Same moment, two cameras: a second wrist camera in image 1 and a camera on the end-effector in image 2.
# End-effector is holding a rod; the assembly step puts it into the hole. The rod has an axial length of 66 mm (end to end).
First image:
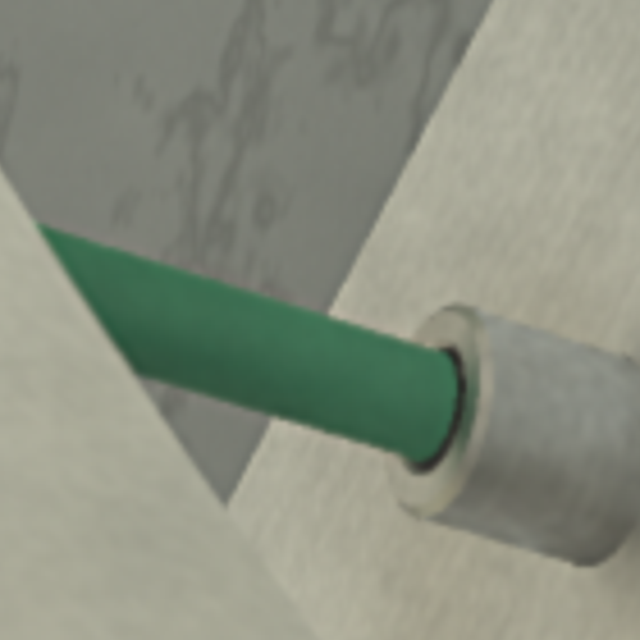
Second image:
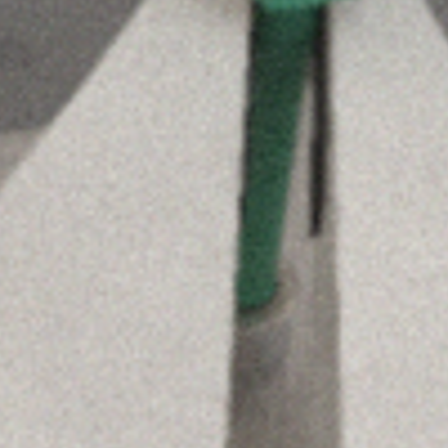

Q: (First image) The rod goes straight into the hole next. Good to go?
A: Yes. It's lined up and straight, so push it straight in.
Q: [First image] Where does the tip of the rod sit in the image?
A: (428, 405)
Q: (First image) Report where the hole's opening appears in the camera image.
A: (430, 406)
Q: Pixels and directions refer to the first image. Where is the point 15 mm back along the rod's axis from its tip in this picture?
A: (117, 309)
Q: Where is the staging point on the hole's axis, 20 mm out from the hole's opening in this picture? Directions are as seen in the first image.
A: (12, 277)
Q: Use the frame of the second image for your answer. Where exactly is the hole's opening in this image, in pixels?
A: (248, 282)
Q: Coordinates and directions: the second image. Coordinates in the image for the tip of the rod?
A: (249, 281)
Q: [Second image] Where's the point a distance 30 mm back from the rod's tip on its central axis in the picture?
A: (284, 33)
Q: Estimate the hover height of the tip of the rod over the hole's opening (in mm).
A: 0.2 mm
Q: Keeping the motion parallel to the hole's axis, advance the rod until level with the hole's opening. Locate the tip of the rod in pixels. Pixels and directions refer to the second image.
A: (249, 283)
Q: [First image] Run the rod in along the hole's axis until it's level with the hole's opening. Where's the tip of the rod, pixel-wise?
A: (431, 406)
